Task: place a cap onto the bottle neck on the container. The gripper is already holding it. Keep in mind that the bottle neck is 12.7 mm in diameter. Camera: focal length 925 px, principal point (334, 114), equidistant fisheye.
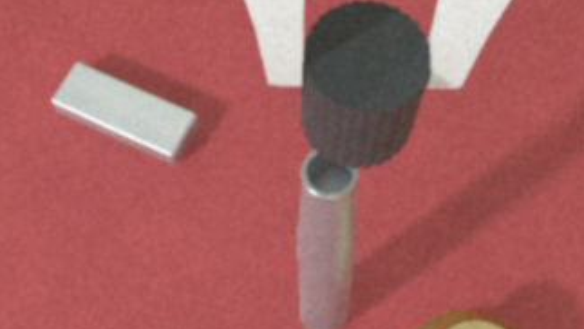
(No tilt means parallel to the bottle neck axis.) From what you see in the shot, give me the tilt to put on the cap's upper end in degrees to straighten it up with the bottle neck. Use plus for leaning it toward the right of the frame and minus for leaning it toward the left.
-2°
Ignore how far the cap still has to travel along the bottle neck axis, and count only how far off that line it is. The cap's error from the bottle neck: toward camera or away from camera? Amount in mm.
Toward camera, 8 mm.
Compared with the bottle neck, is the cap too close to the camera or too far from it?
Too close
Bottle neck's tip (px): (329, 171)
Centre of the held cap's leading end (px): (356, 116)
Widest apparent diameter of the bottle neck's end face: 57 px
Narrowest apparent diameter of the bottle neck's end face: 52 px
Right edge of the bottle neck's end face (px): (358, 173)
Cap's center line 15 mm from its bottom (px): (363, 76)
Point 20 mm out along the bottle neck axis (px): (331, 131)
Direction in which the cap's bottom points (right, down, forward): [-0.06, 0.43, 0.90]
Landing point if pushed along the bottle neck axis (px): (348, 206)
